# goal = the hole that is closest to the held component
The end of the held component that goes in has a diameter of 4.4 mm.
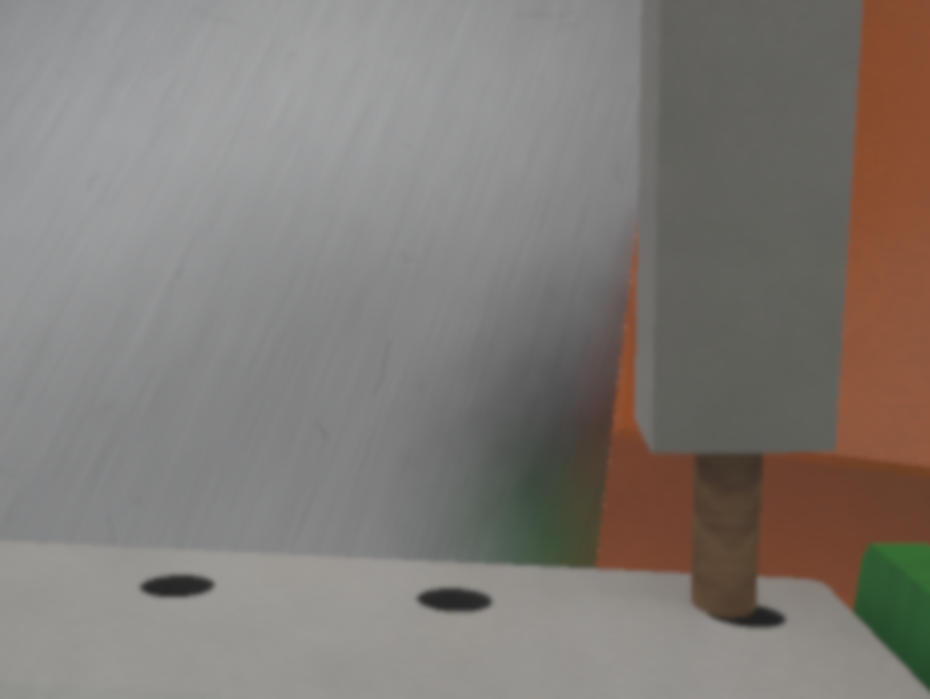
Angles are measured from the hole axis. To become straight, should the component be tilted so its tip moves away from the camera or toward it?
It should be tilted so its tip moves toward the camera.
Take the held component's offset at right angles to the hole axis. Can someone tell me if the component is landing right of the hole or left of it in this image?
It's landing left of it.
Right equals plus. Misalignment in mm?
-1 mm
